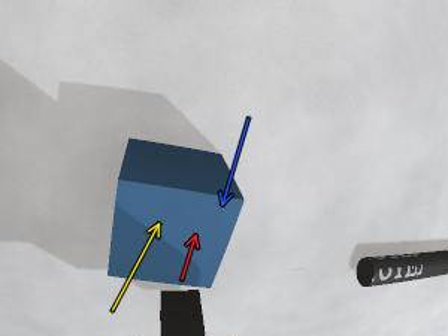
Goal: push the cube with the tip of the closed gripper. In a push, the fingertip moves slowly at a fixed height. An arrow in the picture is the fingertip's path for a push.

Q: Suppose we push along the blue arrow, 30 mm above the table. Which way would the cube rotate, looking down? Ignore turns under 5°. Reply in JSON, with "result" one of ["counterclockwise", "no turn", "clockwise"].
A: {"result": "clockwise"}

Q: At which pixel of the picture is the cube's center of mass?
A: (168, 210)

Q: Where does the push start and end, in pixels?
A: From (248, 118) to (222, 205)
